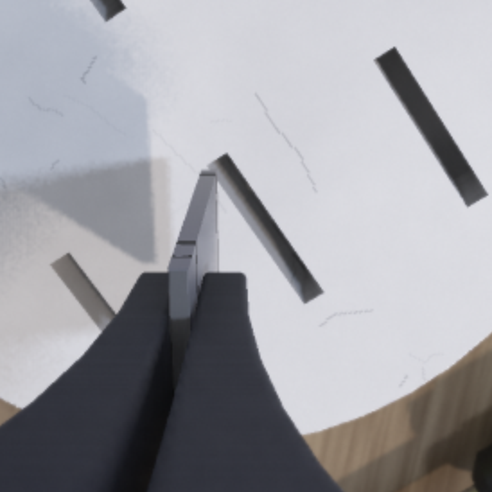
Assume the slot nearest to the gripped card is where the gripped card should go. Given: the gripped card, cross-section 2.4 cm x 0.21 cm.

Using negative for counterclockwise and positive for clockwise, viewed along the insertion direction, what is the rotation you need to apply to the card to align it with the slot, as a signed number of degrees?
-33.1°
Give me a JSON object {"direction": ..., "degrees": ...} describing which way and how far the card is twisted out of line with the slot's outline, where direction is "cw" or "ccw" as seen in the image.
{"direction": "cw", "degrees": 33.1}
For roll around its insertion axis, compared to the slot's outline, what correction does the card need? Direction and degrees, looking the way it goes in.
Counterclockwise 33.1°
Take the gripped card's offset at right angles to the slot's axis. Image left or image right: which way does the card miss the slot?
Image left
